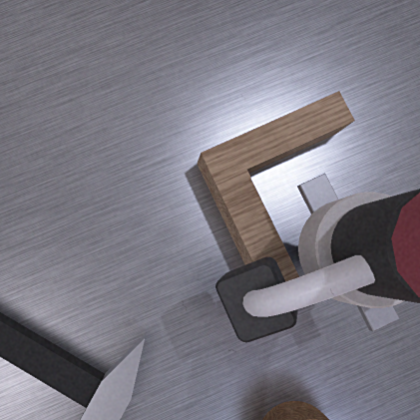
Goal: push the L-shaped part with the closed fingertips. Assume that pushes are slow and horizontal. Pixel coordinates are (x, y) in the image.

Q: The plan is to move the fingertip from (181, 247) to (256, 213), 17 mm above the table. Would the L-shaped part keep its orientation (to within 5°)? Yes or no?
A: No
